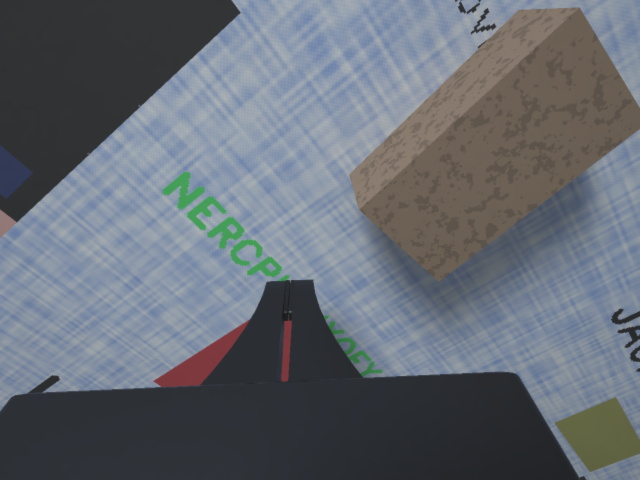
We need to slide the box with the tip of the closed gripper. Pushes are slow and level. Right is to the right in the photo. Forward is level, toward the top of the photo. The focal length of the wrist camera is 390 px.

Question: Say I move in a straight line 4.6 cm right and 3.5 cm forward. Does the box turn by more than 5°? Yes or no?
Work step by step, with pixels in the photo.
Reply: The push goes from [290, 284] to [426, 194].
In the photo, it goes mostly right.
The center of mass is at [476, 152]. Projected to the push's height, it's at [483, 157].
The push's line passes through the center of mass.
Pushing right, through the center of mass, slides it with almost no turn.
Answer: No
